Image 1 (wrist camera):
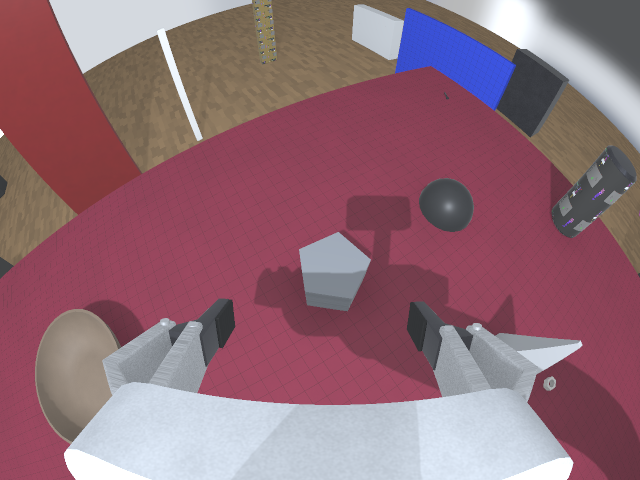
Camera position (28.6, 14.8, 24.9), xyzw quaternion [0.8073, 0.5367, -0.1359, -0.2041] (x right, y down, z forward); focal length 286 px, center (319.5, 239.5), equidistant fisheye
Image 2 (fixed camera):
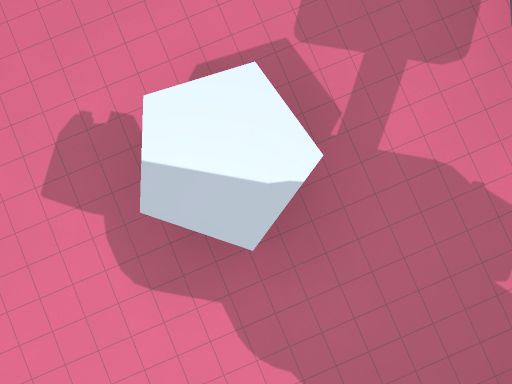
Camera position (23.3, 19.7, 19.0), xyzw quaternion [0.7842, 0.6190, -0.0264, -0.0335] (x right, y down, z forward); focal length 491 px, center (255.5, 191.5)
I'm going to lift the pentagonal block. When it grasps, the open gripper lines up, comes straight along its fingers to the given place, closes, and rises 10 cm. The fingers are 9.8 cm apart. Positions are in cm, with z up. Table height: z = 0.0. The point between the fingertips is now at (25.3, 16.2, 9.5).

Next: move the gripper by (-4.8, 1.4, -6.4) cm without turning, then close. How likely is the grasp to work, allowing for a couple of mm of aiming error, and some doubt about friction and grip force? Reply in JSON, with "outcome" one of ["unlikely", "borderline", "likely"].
{"outcome": "borderline"}

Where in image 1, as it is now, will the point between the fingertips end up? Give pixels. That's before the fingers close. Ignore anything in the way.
(313, 275)
